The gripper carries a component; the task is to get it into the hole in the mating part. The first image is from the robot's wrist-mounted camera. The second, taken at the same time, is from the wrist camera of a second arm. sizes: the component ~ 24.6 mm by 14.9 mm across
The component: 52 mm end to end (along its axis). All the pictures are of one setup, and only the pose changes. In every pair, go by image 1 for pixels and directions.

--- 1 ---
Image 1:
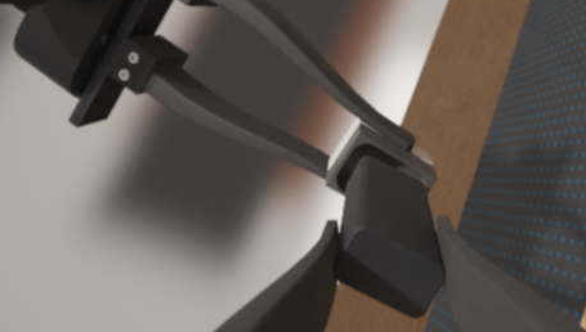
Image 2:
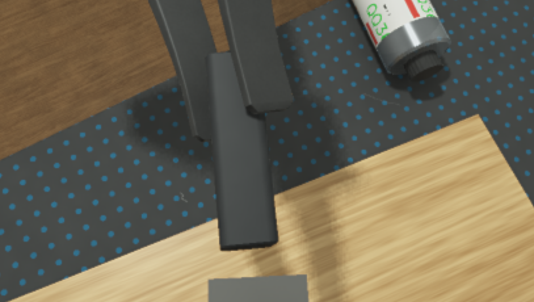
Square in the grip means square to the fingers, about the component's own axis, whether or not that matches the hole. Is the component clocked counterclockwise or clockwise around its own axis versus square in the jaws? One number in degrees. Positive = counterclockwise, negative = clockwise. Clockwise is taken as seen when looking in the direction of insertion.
-30

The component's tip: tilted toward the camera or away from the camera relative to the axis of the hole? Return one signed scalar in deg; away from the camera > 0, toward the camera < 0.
4

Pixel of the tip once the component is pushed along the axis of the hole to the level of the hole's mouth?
(385,176)

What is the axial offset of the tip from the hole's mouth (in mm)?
8 mm

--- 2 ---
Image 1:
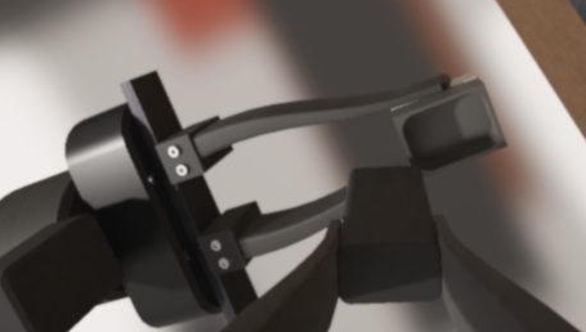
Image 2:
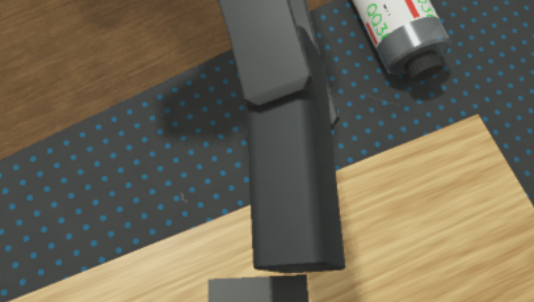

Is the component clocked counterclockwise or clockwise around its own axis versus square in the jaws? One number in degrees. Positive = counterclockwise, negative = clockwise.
0

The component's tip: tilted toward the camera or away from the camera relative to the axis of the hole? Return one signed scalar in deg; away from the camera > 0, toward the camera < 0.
0

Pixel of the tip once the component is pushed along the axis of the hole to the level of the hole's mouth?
(386,187)

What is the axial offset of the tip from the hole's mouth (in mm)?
0 mm

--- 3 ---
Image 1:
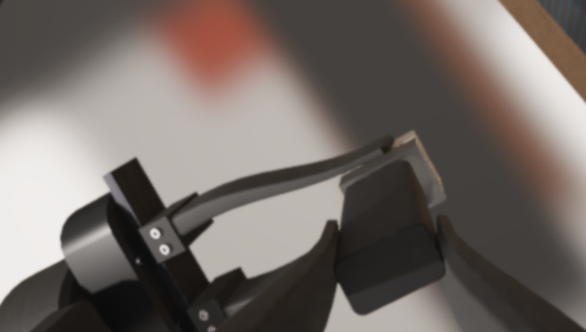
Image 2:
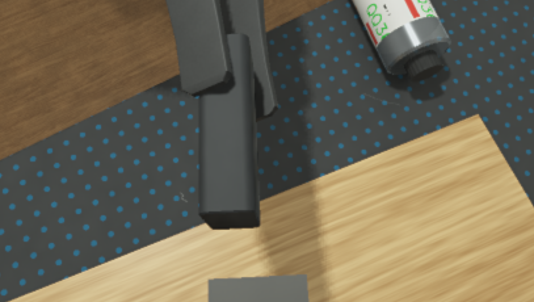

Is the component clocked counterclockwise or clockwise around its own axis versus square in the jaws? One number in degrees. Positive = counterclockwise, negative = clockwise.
24

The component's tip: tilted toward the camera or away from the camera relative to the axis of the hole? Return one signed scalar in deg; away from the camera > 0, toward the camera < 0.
1

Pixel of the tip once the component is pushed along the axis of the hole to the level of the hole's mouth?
(384,177)

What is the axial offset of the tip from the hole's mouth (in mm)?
15 mm

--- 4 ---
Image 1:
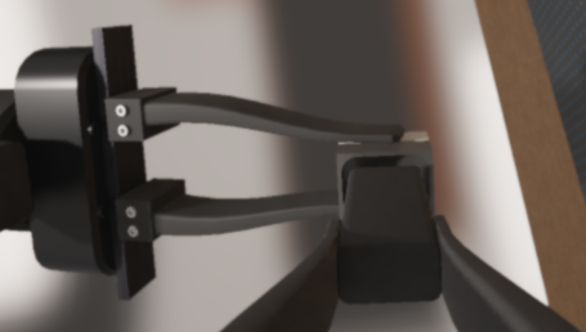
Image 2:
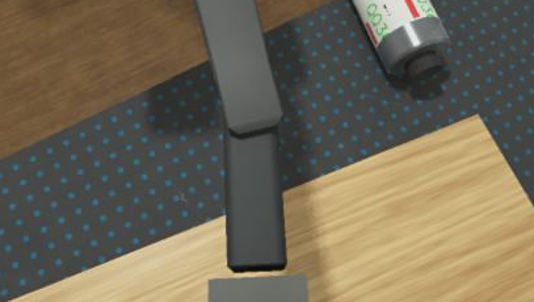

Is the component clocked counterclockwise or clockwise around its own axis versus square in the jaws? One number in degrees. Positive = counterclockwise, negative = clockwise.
0

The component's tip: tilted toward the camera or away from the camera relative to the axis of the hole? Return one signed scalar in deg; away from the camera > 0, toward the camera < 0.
0

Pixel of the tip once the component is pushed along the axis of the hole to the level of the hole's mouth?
(385,184)

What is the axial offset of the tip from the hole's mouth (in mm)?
3 mm
